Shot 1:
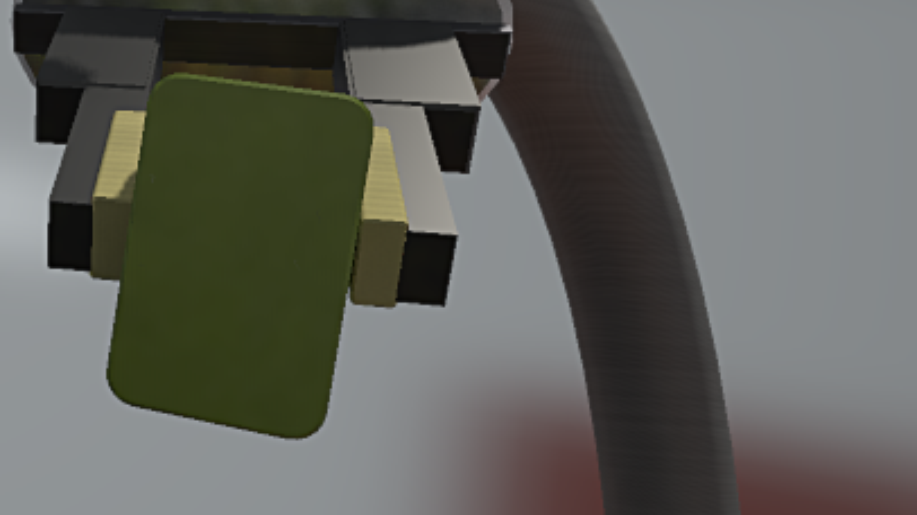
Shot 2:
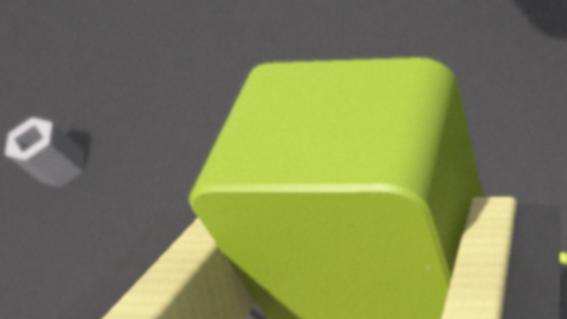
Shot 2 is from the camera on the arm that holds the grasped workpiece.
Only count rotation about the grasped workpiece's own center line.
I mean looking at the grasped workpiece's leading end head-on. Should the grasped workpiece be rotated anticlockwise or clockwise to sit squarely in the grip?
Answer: anticlockwise

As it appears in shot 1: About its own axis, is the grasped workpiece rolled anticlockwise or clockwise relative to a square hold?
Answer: clockwise
